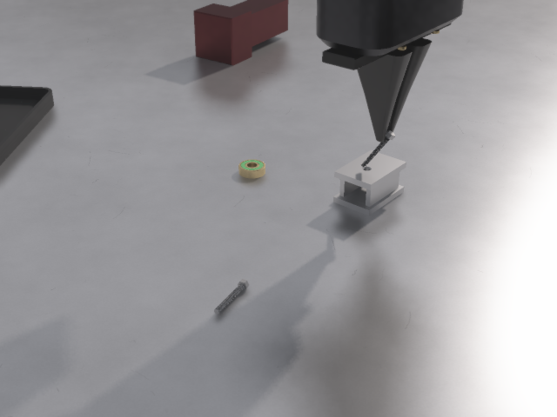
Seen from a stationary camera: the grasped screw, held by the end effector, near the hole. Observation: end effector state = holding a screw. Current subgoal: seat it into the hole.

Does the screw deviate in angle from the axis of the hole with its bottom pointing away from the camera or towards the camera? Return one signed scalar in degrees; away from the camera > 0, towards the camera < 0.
2
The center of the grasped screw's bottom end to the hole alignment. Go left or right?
right
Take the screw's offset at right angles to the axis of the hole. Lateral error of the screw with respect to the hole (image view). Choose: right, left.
Left
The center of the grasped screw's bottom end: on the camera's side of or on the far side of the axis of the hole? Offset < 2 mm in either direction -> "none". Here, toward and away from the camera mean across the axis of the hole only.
camera's side
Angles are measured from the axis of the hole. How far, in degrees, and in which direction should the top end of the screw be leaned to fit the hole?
35° to the left
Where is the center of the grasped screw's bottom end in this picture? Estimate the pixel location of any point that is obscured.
(362, 166)
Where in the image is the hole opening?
(366, 168)
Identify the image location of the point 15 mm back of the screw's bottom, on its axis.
(379, 147)
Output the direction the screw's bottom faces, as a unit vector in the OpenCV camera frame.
[-0.57, 0.66, 0.49]
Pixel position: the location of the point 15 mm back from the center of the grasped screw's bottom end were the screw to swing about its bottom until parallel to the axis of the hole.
(364, 142)
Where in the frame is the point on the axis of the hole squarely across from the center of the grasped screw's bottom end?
(367, 163)
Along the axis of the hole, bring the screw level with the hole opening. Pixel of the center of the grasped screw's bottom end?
(362, 170)
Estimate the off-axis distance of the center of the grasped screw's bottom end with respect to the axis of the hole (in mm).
4.0 mm
